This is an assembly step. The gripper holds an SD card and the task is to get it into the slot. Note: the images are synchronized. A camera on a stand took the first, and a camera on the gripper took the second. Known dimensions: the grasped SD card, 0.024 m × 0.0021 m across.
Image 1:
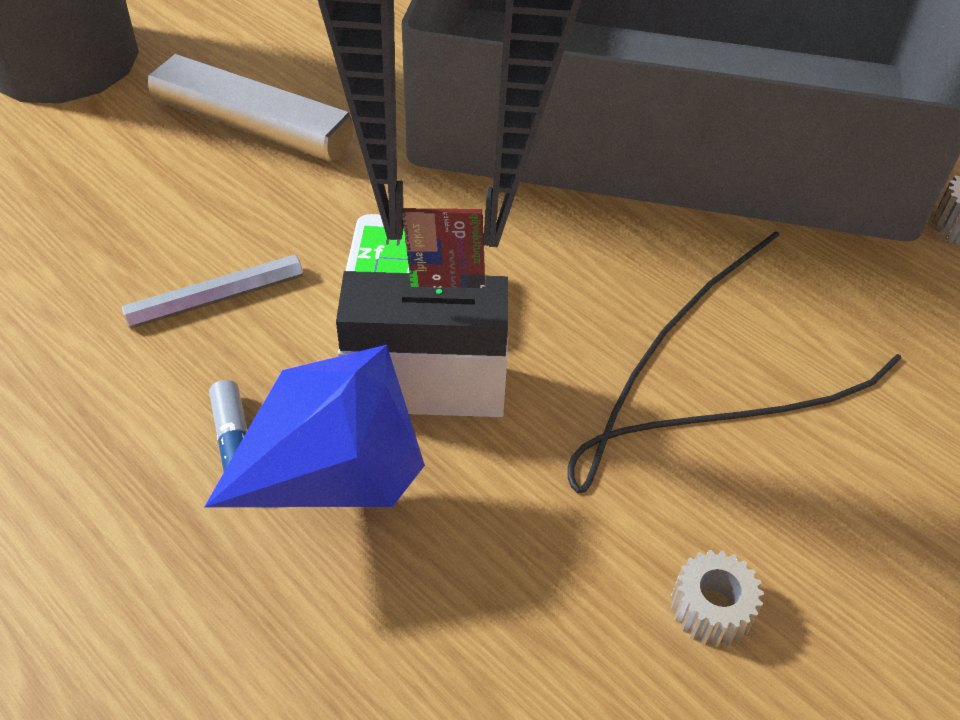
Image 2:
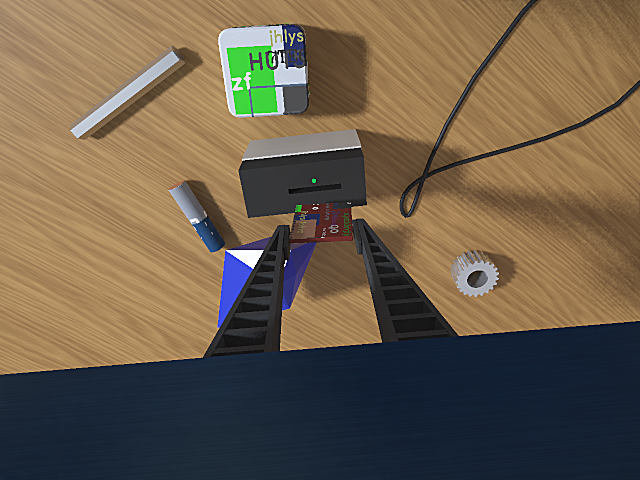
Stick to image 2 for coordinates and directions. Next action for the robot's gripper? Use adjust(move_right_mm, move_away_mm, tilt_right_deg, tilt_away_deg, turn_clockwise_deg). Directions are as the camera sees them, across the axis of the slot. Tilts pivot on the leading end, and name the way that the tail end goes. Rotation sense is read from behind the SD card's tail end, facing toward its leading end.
adjust(-3.7, -3.6, 3, 0, -2)
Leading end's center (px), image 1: [448, 285]
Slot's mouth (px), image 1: [438, 300]
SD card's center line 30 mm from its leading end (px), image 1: [442, 215]
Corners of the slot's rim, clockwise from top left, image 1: [402, 296], [475, 299], [474, 304], [401, 302]
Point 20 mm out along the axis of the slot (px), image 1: [438, 257]
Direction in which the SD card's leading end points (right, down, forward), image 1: [0.03, 0.65, 0.76]
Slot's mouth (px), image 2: [314, 188]
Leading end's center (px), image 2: [323, 205]
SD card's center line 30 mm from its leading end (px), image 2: [321, 237]
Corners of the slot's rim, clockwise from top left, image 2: [288, 189], [341, 183], [341, 188], [288, 194]
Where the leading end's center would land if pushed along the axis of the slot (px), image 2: [323, 195]
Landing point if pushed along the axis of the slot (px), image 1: [448, 309]
